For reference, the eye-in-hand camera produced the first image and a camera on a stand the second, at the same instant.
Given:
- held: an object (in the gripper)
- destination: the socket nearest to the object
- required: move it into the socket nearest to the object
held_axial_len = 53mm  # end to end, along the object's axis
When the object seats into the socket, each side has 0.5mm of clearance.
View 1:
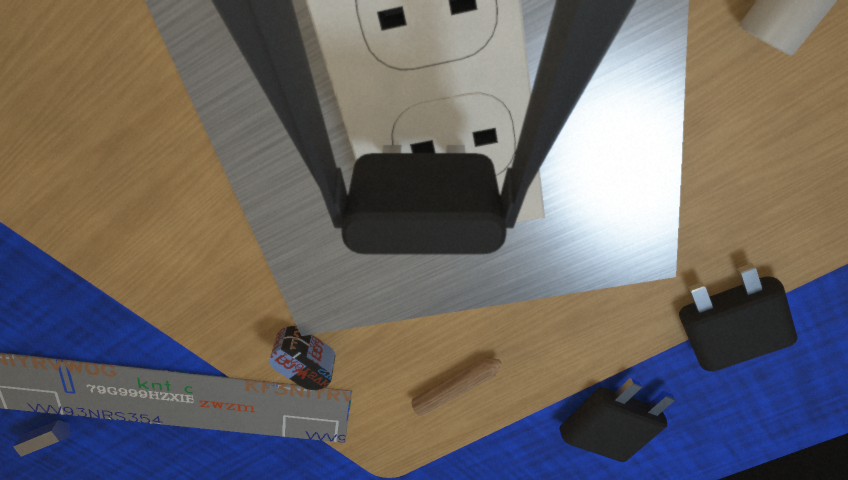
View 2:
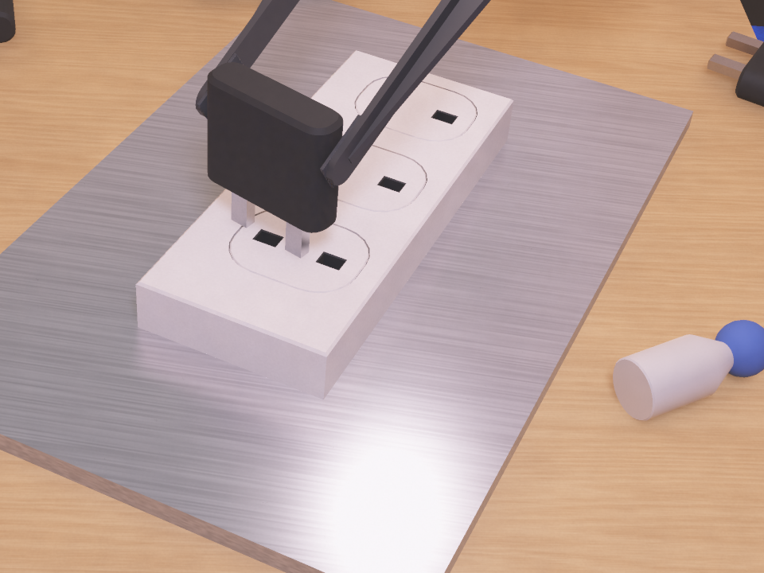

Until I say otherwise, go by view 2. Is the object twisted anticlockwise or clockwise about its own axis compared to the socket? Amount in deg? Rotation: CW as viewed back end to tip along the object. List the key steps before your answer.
Across its tip, its midline runs from (235, 217) to (304, 256)
Matched to the socket, that would run from (229, 222) to (309, 251)
So it's rolled about 12° clockwise
Final answer: Clockwise, 12°

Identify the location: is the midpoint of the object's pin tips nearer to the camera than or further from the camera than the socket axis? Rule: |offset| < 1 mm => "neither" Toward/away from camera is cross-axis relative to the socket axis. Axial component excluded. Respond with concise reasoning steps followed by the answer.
View 2: tip at (269, 237), socket at (299, 249)
View 1: tip at (423, 149), socket at (453, 143)
Let g be the gap along the axis, d the offset away from view 2's camera, and s the offset to the right in view 2
s ≈ -9.5 mm
In view 2 it looks 3.4 mm out along the axis: 0.77 g + 0.64 d + 0.01 s = 3.4
In view 1 it looks 1.0 mm out along the axis: 0.44 g - 0.77 d - 0.47 s = 1.0
Solving: g = 0.5 mm, d = 4.8 mm
Final answer: Further

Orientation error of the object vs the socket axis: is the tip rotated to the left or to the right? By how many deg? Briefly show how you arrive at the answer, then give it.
Tip at (269, 237)
50 mm back along its center line: (274, 103)
If it were straight, that would be at (274, 103)
The difference has a component of 0.0 px to the left
At about 3.46 px/mm, that's 0.0 / 3.46 = 0.0 mm
Its back end leans asin(0.0 / 50) = 0° that way
Final answer: 0°
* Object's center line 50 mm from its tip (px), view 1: (423, 230)
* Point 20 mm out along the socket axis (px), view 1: (456, 171)
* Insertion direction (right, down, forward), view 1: [0.00, -0.58, 0.82]
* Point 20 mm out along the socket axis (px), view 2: (302, 198)
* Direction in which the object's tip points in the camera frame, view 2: [-0.08, 0.75, 0.66]
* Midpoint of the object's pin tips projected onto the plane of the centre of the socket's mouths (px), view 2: (269, 238)
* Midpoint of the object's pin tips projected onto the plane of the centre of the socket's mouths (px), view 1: (423, 148)

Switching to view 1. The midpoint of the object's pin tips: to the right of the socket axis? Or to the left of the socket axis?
Left

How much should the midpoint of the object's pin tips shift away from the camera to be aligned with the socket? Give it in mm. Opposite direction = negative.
-1.5

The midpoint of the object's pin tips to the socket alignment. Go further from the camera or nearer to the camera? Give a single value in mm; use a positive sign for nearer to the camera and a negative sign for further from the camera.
1.5
